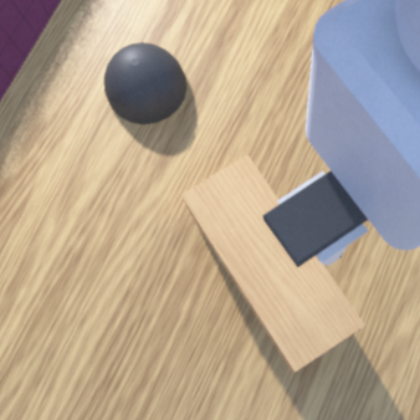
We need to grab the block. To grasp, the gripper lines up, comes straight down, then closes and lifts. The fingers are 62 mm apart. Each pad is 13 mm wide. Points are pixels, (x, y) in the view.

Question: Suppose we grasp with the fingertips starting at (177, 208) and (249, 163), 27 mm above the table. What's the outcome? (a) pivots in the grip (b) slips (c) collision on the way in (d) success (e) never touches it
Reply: d
